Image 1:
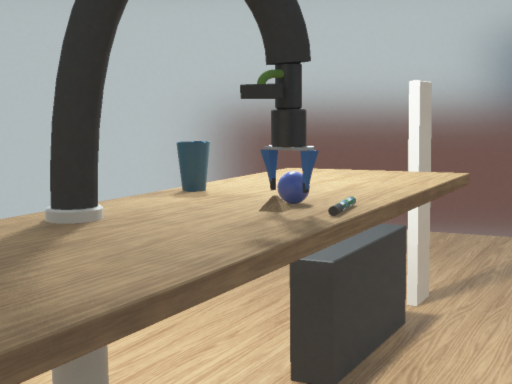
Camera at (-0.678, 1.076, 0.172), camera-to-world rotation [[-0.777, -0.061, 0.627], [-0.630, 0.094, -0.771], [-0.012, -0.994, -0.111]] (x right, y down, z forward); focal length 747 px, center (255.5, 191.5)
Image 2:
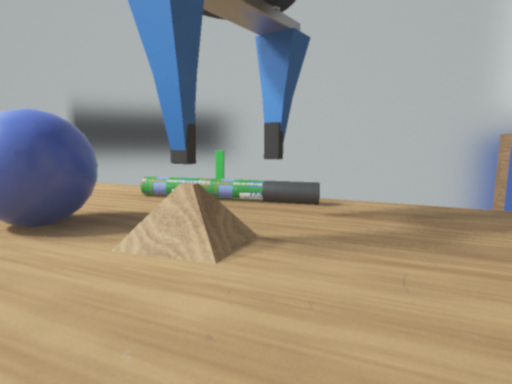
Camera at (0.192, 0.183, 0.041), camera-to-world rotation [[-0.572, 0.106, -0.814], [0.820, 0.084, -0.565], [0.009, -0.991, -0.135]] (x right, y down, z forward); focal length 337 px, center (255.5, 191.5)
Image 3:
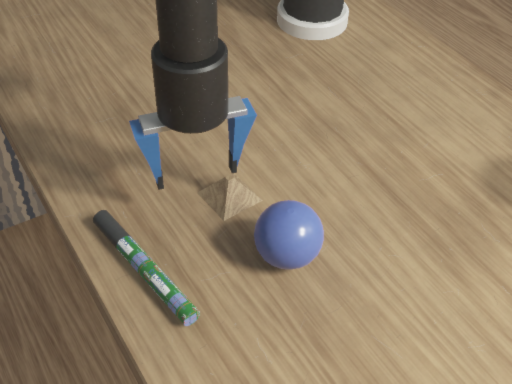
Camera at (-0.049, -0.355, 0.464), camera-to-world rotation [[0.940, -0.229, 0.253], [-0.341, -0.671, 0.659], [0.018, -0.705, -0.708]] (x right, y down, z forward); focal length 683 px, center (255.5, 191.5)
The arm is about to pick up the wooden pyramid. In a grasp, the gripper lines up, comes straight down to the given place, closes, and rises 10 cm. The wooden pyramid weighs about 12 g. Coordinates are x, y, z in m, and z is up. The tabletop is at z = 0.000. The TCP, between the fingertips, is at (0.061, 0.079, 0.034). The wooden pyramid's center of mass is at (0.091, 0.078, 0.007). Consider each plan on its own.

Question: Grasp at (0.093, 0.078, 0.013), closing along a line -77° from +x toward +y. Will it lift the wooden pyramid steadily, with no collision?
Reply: No

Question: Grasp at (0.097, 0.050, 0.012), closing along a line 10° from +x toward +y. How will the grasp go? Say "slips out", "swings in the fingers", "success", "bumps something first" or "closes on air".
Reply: closes on air

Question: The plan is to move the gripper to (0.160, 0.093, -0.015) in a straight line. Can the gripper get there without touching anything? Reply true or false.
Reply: false

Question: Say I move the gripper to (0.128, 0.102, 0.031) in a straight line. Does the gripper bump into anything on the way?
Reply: No.

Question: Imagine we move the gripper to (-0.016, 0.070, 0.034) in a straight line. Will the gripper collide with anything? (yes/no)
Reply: no
